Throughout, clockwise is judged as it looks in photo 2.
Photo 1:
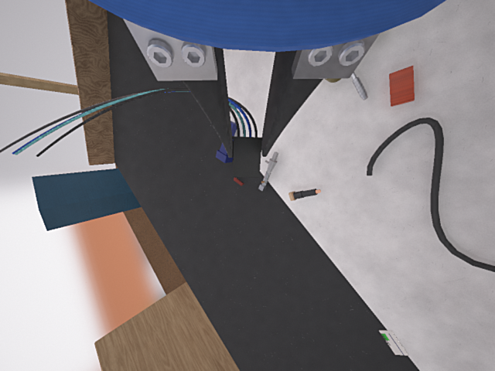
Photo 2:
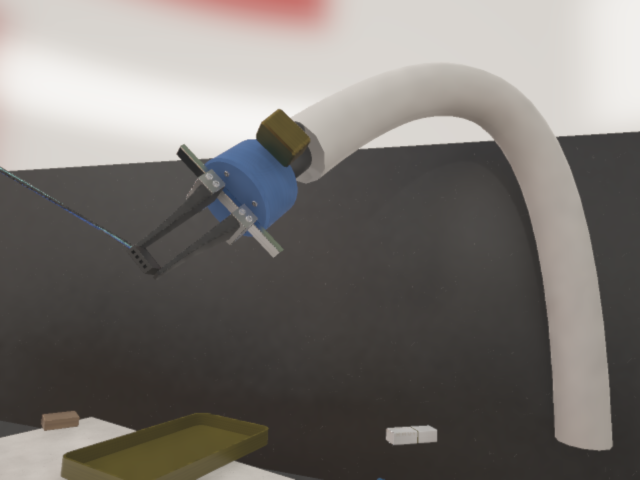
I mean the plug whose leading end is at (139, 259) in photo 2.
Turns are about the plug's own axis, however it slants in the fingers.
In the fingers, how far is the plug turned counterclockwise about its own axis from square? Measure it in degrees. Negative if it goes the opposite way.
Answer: -5
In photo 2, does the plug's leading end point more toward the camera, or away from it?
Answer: Toward
